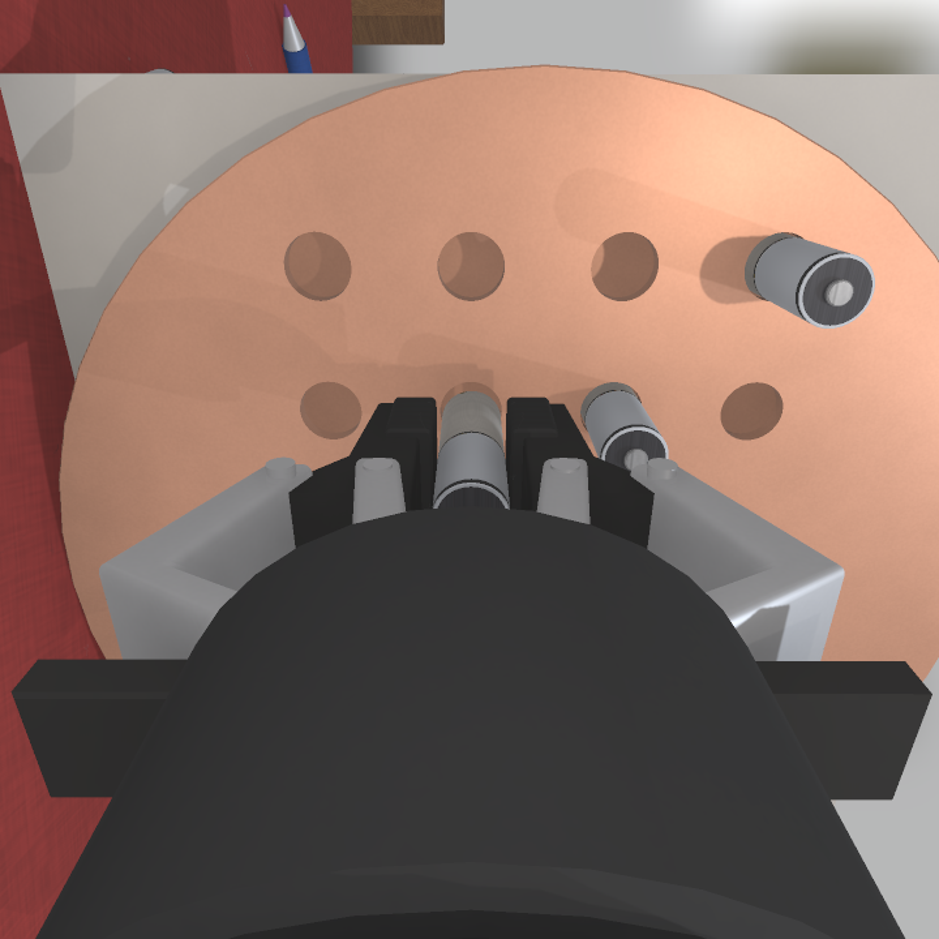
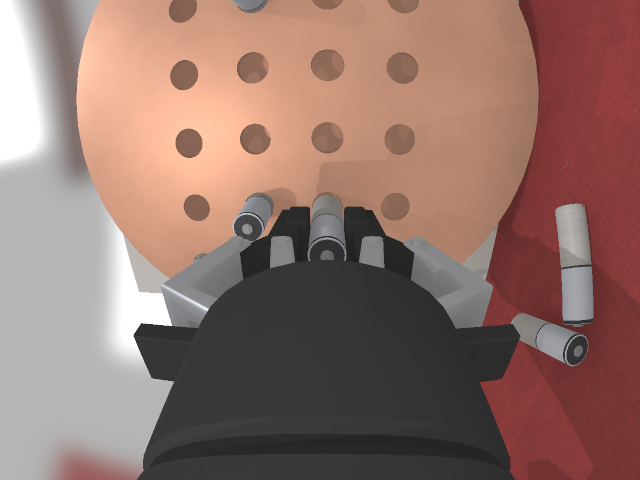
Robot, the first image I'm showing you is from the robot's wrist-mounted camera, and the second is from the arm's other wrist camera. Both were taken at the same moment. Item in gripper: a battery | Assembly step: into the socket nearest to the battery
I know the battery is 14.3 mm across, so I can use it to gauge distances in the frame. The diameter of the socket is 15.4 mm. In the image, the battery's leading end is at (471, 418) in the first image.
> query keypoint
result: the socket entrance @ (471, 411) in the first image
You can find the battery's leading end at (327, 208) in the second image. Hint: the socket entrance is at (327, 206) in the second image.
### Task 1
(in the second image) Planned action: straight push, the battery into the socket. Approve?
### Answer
Yes. It's lined up and straight, so guide it straight in.
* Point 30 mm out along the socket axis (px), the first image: (470, 461)
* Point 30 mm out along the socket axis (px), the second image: (327, 229)
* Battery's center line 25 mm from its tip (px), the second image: (327, 228)
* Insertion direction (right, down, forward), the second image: [0.00, -0.43, 0.90]
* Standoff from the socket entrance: 3.9 mm
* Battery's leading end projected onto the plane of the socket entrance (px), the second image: (327, 205)
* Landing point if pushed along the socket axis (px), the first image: (471, 412)
